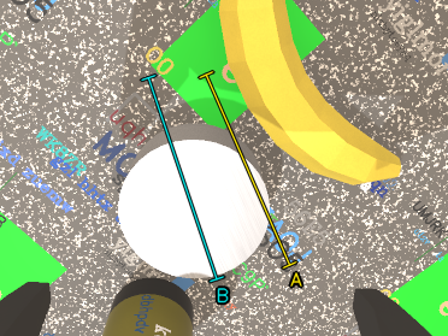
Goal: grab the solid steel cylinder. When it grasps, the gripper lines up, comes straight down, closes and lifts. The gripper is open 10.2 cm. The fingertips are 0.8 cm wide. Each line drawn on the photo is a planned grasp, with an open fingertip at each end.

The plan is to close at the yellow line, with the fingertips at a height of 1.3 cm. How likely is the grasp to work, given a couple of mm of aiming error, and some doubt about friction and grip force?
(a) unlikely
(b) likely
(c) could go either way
a
